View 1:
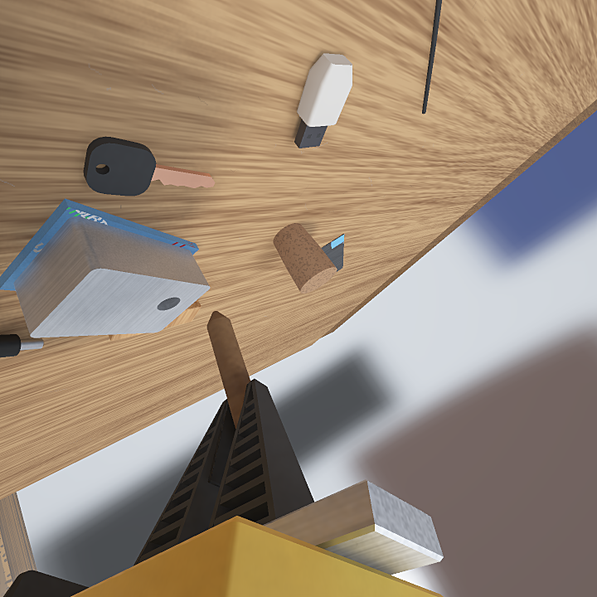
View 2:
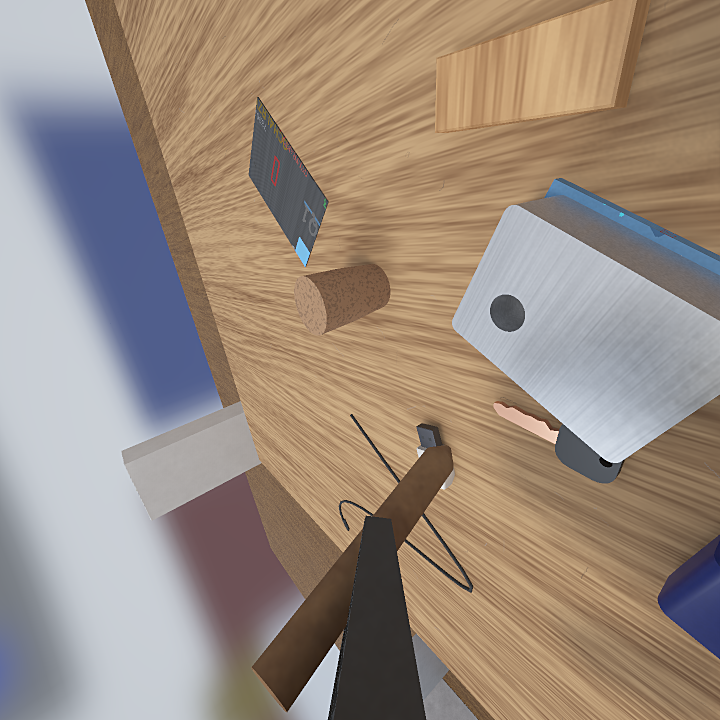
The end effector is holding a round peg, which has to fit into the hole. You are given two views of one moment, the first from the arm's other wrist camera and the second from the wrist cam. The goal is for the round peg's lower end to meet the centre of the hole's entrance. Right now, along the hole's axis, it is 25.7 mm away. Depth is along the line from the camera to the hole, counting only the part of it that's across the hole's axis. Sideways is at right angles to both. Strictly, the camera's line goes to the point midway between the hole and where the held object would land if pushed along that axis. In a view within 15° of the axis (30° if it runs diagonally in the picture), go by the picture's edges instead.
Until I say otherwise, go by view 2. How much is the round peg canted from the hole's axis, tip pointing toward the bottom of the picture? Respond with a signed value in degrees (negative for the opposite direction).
-12
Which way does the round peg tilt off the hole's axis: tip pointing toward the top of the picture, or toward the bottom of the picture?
Up
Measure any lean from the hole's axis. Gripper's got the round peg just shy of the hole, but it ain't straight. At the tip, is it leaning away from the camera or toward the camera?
Away
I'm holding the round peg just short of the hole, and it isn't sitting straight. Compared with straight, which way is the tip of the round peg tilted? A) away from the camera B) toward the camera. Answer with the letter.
A
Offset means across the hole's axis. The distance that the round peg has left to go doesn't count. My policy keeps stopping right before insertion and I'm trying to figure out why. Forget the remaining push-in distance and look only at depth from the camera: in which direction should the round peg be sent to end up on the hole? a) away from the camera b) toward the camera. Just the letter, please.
b
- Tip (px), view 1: (215, 312)
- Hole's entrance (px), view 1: (168, 304)
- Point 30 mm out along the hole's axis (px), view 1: (195, 358)
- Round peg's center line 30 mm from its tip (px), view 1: (237, 385)
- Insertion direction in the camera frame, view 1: [-0.52, -0.81, 0.27]
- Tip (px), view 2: (447, 448)
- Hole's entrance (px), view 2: (506, 313)
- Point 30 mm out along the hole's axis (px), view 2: (434, 347)
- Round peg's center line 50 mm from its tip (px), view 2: (330, 605)
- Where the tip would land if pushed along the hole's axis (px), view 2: (500, 410)
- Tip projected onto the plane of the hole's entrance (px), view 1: (187, 260)
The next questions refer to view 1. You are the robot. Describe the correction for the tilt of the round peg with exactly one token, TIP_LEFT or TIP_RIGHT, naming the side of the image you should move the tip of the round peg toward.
TIP_LEFT
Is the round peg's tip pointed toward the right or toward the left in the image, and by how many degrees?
Toward the right, 10°
